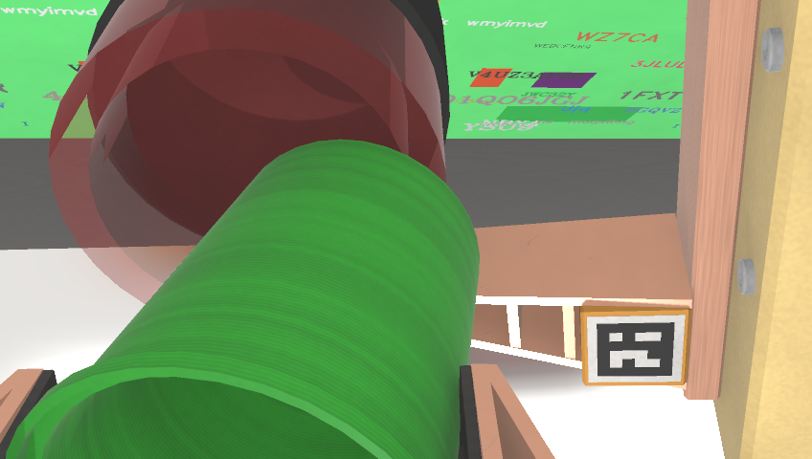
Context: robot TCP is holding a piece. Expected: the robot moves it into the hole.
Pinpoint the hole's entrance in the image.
(250, 194)

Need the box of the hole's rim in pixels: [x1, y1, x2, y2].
[89, 48, 408, 311]

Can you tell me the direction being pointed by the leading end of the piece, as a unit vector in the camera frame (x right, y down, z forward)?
[0.18, -0.50, 0.85]

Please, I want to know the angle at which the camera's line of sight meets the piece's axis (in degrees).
35°

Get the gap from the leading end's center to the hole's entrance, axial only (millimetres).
3.9 mm

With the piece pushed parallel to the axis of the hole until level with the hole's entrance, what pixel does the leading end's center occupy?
(356, 236)

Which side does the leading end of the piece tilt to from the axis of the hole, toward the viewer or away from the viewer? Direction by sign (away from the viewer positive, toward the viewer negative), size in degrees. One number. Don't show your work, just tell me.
4

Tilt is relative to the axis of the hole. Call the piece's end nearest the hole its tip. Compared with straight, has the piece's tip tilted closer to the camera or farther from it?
Farther from the camera.

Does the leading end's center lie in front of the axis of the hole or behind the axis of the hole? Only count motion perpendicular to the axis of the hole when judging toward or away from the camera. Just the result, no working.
behind
